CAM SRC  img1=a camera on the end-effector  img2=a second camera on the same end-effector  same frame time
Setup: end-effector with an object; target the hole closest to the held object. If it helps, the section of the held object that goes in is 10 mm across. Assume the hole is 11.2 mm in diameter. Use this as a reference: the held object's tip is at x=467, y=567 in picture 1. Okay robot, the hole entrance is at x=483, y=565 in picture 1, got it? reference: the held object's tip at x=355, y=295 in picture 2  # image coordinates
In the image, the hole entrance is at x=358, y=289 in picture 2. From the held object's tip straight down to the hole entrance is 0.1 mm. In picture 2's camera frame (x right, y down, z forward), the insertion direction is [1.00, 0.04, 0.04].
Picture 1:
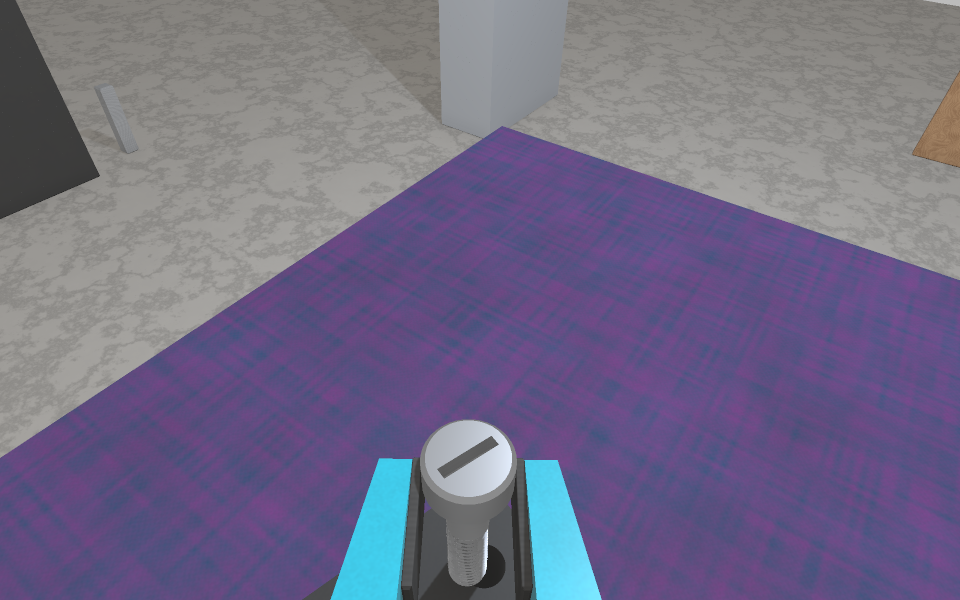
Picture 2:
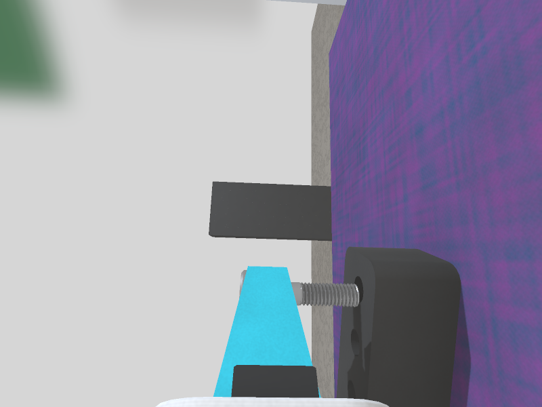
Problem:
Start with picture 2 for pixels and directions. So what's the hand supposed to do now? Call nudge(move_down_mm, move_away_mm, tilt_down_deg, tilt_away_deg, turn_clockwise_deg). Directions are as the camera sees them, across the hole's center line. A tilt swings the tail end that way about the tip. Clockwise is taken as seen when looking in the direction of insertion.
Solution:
nudge(-2.5, -3.4, 0, 0, 0)
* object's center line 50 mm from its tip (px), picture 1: x=468, y=459
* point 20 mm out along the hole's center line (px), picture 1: x=485, y=528
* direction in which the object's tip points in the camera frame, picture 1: [-0.02, 0.73, 0.68]
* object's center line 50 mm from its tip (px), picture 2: x=242, y=292
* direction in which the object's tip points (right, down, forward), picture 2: [1.00, 0.04, 0.04]
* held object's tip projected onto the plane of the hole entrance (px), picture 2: x=356, y=295
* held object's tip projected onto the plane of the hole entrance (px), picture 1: x=467, y=567
